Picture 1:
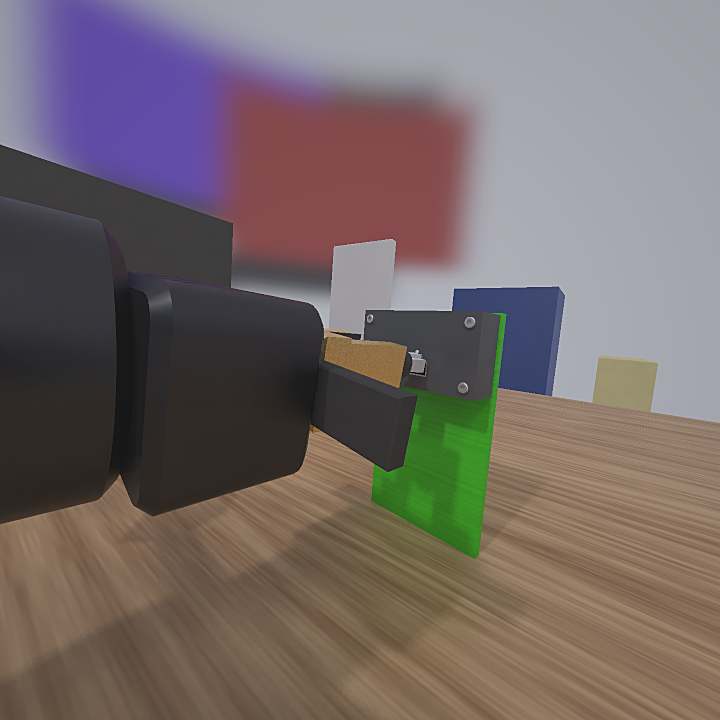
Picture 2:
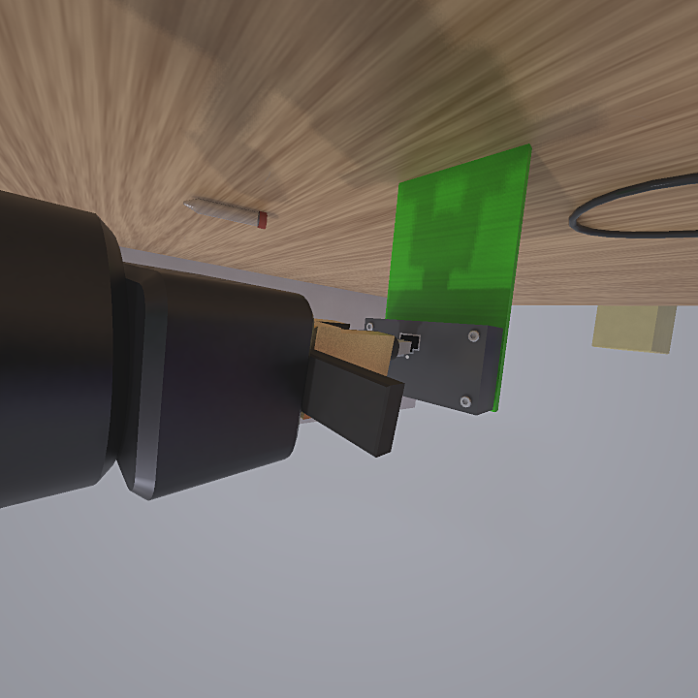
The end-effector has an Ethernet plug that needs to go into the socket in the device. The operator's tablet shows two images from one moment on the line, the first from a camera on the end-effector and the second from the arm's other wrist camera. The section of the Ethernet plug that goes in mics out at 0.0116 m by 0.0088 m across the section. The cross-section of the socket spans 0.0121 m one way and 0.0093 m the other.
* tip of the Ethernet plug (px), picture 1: [416, 363]
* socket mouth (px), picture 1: [416, 367]
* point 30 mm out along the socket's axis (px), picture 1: [380, 369]
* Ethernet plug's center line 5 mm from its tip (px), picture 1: [410, 363]
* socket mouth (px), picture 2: [409, 341]
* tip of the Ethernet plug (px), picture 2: [402, 345]
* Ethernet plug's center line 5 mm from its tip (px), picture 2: [396, 345]
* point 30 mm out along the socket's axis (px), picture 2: [375, 339]
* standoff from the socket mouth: 3.6 mm
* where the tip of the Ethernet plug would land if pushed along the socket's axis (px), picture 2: [405, 345]
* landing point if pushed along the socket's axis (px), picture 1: [419, 363]

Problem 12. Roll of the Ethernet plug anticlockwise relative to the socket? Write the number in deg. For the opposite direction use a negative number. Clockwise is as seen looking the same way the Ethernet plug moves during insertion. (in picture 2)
-7

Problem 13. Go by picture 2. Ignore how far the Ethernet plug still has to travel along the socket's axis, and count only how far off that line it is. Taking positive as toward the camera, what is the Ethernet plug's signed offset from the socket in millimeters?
-2.2 mm

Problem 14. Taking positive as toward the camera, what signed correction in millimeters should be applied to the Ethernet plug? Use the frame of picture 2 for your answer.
+2.2 mm

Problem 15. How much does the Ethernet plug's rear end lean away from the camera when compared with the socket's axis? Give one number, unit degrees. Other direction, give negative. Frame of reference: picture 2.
-1

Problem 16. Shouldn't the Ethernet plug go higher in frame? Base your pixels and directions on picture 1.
No

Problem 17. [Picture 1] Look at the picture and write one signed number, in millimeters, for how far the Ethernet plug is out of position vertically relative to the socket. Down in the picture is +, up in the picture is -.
-2.0 mm
